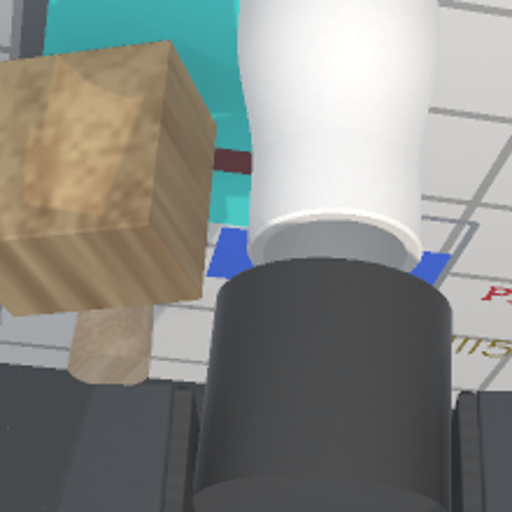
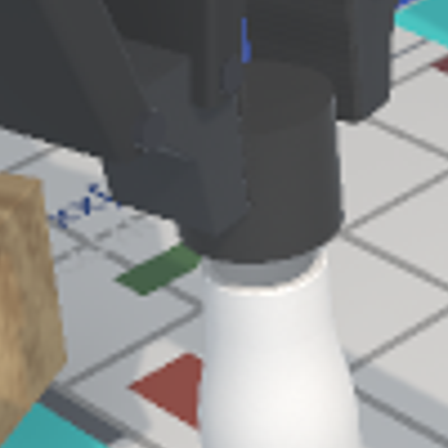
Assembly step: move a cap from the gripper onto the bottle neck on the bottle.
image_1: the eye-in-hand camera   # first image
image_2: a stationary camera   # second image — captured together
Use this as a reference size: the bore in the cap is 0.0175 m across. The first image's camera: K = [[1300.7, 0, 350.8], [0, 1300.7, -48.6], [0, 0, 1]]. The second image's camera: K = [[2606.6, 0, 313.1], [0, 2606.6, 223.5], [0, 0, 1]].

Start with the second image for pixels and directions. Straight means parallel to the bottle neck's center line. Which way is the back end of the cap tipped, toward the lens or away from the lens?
Away from the lens
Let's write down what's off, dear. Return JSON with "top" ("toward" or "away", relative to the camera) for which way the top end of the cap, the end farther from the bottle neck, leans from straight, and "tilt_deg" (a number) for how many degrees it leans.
{"top": "away", "tilt_deg": 3}
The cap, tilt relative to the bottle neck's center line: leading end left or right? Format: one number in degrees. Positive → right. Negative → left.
0
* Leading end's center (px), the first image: (334, 307)
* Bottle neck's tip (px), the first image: (334, 254)
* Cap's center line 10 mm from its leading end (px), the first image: (327, 416)
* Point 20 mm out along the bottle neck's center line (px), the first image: (331, 468)
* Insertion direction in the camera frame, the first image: [0.01, -0.76, 0.65]
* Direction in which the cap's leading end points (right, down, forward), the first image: [0.05, -0.78, 0.62]
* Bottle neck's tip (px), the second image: (263, 258)
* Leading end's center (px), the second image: (260, 223)
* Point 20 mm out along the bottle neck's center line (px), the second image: (251, 125)
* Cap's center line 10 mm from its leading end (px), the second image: (253, 155)
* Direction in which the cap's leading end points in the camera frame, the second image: [0.07, 0.88, 0.47]
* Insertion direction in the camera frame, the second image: [0.07, 0.85, 0.52]
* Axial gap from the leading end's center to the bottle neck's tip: 5.4 mm
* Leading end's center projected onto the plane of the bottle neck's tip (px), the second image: (263, 258)
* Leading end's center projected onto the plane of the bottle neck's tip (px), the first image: (335, 254)
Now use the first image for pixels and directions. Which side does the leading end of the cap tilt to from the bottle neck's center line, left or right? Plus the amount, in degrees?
3° right
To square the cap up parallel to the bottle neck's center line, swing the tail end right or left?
Right
